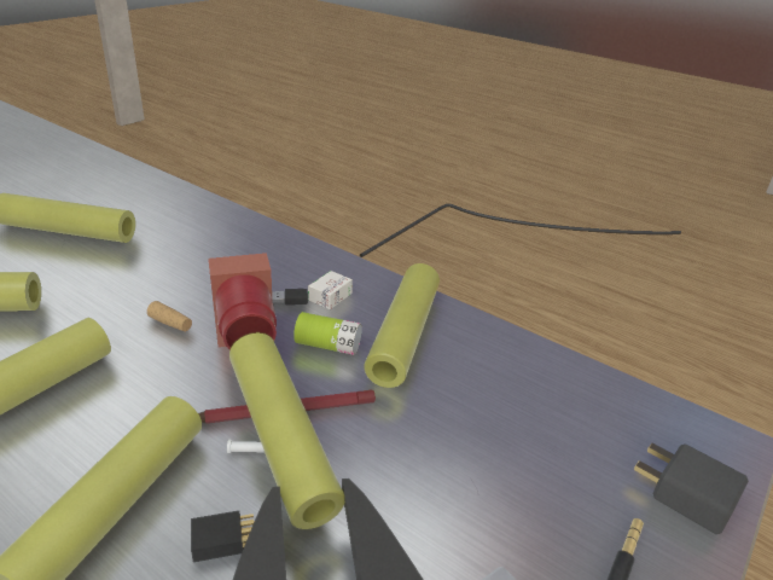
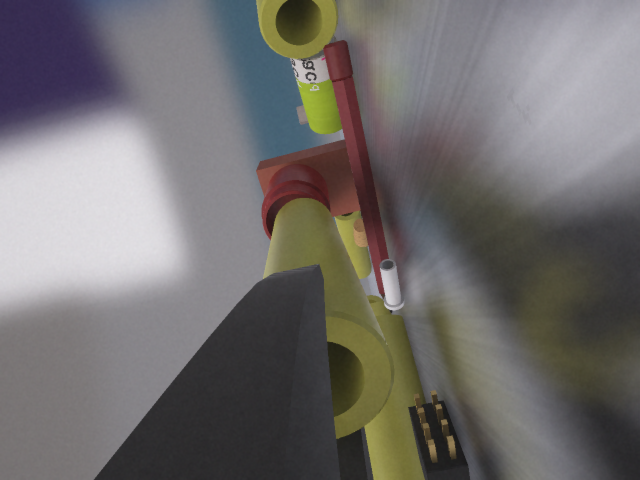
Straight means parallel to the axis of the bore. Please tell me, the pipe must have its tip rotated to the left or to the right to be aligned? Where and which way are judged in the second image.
To the right.

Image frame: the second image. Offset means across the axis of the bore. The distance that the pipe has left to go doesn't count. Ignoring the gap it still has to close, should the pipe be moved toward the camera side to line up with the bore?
No

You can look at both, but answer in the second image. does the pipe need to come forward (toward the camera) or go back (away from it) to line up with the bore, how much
back, 1.8 mm

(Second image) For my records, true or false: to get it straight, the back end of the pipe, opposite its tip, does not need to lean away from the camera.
False

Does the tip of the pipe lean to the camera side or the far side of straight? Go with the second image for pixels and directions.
It leans to the far side, by 10°.

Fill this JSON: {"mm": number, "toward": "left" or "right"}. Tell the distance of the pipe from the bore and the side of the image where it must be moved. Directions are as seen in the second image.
{"mm": 5.1, "toward": "left"}

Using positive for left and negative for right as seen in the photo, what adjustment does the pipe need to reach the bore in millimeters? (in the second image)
+5.1 mm
